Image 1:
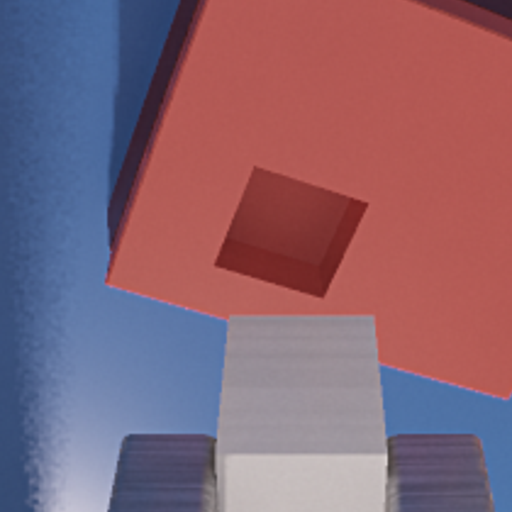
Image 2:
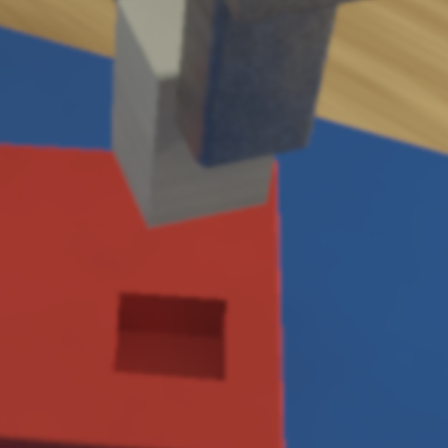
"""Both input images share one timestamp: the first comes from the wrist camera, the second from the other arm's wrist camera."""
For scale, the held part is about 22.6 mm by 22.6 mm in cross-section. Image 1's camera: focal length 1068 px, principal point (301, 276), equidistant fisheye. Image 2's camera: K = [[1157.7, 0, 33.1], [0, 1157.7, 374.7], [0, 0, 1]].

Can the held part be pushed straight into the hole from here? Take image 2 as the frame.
Not yet. Swing the held part's back end 3° away from the camera, pivoting on its leading end. Turn it 21° clockwise, as seen from its back end. Then push it straight in.
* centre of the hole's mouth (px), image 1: (290, 234)
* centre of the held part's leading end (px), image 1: (301, 374)
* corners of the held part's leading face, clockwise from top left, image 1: (228, 316), (373, 316), (368, 427), (234, 427)
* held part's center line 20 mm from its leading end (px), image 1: (301, 455)
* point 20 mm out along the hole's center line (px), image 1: (294, 291)
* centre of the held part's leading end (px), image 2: (186, 174)
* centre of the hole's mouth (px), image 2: (170, 334)
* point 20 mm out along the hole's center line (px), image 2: (177, 268)
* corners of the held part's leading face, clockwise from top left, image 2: (111, 146), (223, 124), (266, 203), (148, 228)
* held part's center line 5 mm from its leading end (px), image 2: (189, 154)
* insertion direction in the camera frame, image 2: [0.02, 0.65, 0.76]
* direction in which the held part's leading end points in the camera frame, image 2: [0.03, 0.61, 0.79]
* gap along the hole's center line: 44.3 mm
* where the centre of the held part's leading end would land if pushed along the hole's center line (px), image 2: (170, 335)
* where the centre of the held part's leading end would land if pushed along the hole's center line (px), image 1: (289, 234)
